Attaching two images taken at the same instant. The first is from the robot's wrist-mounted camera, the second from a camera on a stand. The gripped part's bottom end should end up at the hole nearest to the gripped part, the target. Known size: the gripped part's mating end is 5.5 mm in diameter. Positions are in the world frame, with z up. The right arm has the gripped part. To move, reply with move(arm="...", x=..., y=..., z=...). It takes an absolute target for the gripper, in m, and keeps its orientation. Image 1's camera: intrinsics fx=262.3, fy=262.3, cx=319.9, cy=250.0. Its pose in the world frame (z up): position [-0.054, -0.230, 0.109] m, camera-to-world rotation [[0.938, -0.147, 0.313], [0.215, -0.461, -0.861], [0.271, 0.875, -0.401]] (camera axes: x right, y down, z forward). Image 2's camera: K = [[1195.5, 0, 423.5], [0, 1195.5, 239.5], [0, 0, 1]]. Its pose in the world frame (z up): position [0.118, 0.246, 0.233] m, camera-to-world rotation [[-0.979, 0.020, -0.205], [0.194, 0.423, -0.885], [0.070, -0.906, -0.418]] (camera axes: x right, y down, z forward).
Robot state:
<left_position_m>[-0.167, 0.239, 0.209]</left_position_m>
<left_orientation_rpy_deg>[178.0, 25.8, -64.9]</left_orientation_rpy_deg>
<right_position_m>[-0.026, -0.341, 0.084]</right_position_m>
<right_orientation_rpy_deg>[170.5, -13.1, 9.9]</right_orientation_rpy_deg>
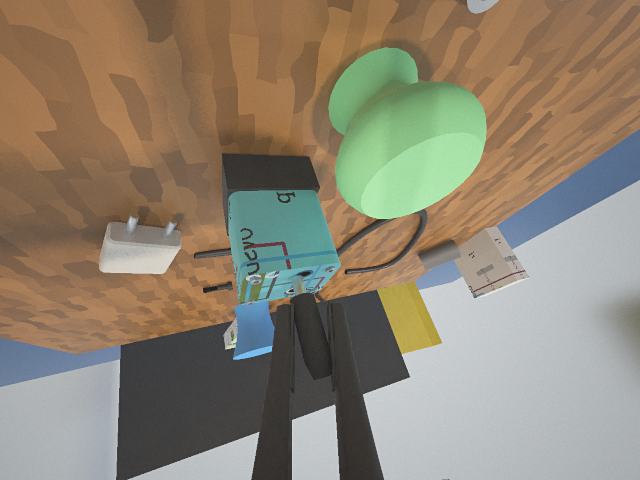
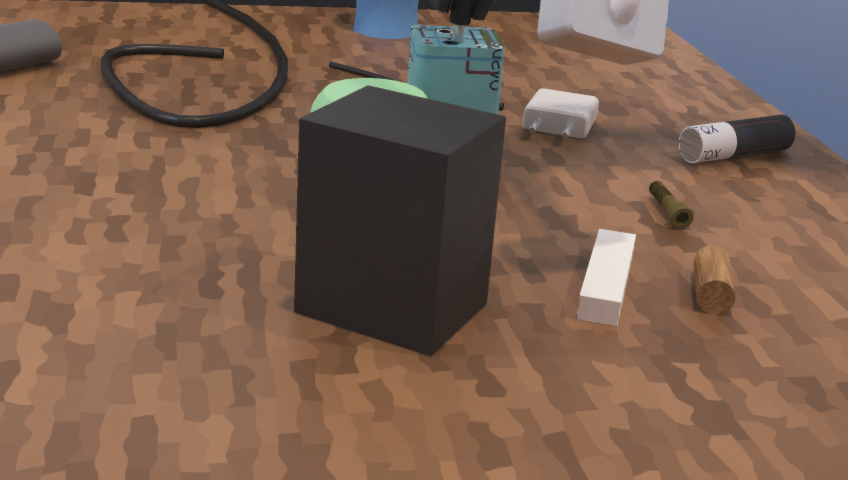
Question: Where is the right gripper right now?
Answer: [-0.026, -0.341, 0.084]
